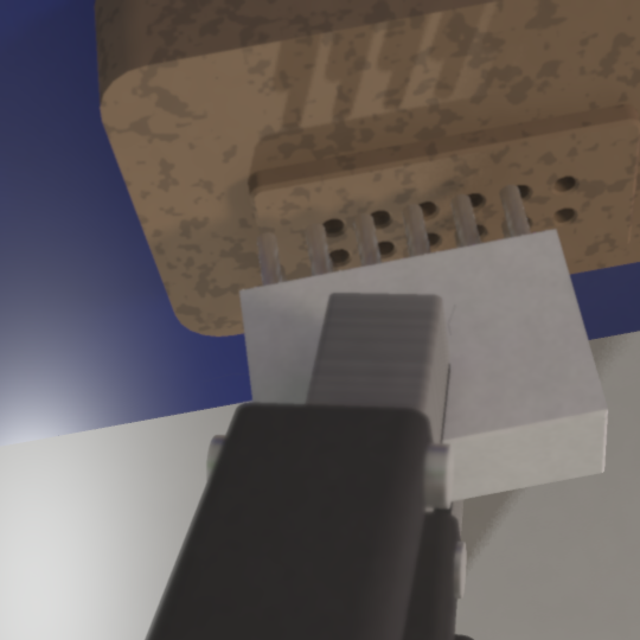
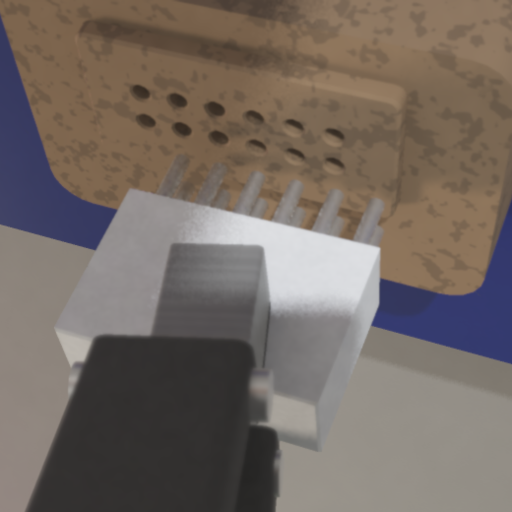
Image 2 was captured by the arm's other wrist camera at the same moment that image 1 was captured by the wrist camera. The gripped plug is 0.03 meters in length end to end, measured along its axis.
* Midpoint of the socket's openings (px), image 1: (450, 222)
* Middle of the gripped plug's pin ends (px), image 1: (390, 231)
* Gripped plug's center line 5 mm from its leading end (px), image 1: (397, 268)
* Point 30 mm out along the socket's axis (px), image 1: (504, 453)
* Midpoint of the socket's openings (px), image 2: (236, 129)
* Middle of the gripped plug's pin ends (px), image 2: (278, 194)
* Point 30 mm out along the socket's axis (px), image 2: (139, 320)
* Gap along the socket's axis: 4.2 mm
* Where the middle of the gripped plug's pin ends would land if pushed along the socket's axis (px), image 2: (289, 170)
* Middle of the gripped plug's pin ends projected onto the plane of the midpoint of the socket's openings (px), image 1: (384, 201)
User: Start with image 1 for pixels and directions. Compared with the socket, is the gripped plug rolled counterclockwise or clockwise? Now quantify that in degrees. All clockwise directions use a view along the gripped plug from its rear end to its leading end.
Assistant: Counterclockwise, 1°
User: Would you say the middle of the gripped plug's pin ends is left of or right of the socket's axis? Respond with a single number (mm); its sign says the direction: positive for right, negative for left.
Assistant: -6.5
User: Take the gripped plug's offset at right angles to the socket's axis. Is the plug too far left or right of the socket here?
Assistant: left
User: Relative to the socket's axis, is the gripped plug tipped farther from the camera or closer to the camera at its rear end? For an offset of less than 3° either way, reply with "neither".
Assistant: neither
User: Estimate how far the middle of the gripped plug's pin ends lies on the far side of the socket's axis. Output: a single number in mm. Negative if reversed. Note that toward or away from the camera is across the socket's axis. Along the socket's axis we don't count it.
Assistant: -5.7
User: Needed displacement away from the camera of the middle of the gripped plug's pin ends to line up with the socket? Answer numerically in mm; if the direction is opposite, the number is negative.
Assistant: 5.7
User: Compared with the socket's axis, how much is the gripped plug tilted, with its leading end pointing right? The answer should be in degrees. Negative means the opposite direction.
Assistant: 0
